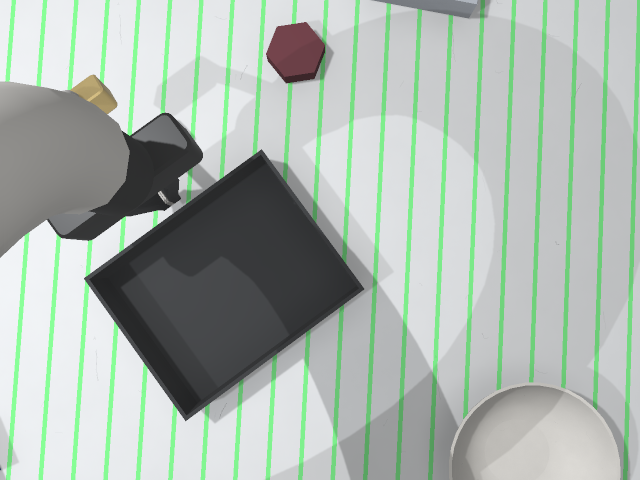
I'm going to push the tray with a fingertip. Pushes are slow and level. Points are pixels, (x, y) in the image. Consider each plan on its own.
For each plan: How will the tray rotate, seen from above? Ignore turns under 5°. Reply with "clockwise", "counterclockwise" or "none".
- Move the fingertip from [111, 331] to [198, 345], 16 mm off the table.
counterclockwise
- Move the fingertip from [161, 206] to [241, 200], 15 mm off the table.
clockwise
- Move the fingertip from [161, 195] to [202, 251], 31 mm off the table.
none
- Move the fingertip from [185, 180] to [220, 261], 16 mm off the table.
none
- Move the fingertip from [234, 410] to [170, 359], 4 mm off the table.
clockwise
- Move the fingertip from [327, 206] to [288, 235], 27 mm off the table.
none
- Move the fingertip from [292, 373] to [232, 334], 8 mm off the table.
clockwise
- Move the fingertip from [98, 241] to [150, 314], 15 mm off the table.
counterclockwise
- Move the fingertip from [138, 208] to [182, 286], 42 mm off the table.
counterclockwise
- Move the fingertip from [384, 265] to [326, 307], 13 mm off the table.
clockwise
